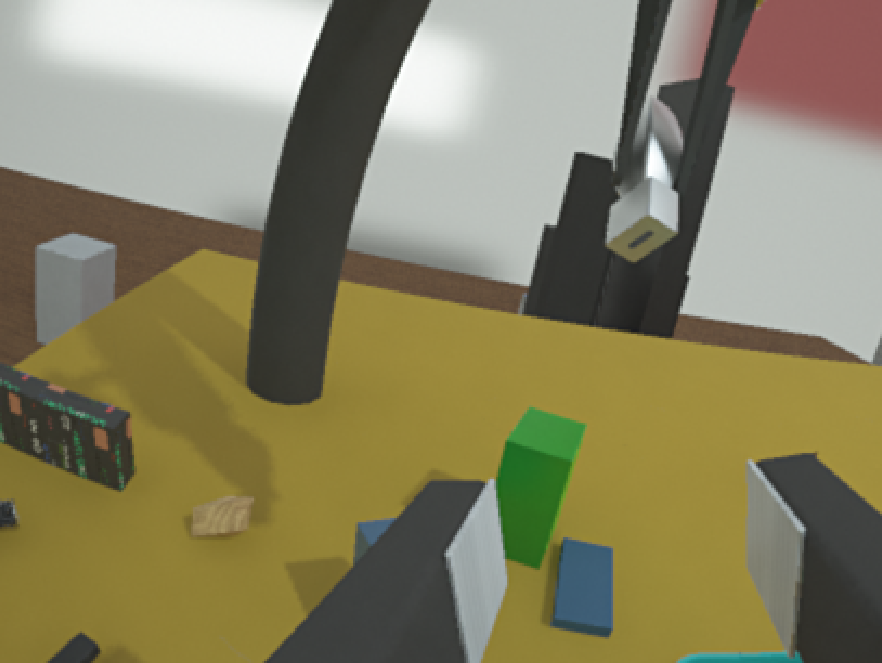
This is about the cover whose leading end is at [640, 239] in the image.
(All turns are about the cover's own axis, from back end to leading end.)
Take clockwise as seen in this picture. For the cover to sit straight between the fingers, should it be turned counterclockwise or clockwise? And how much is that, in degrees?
25° counterclockwise
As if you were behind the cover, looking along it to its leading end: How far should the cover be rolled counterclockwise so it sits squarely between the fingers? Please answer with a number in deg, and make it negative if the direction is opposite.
-25
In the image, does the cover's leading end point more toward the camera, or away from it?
Toward
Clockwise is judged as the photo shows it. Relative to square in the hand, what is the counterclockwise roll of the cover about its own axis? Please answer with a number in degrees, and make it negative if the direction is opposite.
-25
